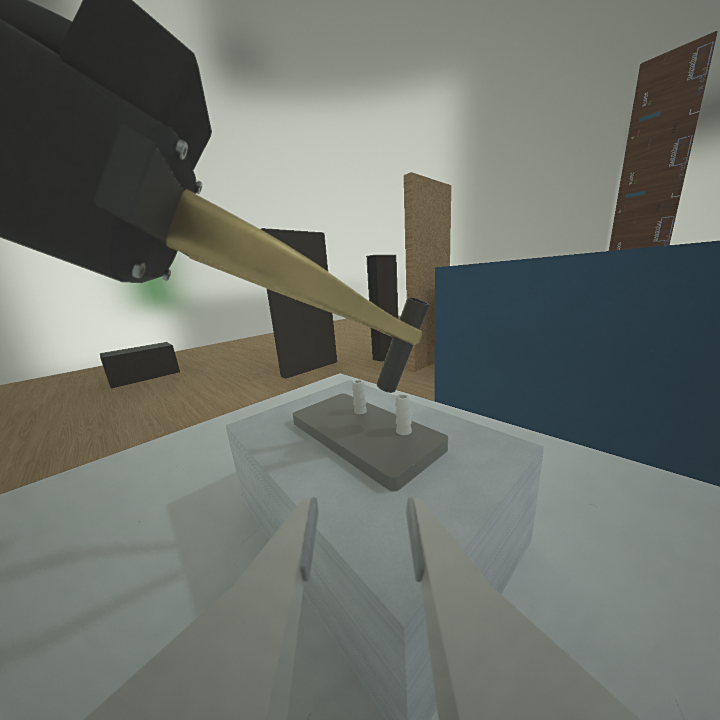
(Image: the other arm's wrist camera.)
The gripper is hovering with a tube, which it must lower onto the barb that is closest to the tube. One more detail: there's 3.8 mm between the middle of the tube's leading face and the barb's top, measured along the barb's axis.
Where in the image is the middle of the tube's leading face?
[385, 387]

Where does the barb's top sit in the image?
[402, 396]

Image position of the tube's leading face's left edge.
[376, 384]

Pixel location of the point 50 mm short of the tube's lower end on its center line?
[417, 304]

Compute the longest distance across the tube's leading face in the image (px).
20 px

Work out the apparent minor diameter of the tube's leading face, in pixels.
9 px

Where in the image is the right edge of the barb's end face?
[409, 396]

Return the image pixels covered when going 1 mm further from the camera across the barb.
0.7

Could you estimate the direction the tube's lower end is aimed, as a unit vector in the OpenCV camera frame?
[-0.28, 0.88, 0.38]

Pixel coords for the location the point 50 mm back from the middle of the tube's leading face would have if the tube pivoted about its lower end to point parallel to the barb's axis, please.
[381, 298]

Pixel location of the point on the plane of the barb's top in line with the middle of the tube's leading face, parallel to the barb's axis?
[386, 393]

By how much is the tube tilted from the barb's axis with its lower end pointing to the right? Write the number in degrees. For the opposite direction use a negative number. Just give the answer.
-21

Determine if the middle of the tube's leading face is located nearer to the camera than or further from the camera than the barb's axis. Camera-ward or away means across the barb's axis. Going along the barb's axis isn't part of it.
further

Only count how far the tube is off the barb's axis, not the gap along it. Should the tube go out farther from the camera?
No

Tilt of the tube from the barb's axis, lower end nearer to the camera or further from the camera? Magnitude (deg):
further, 5°
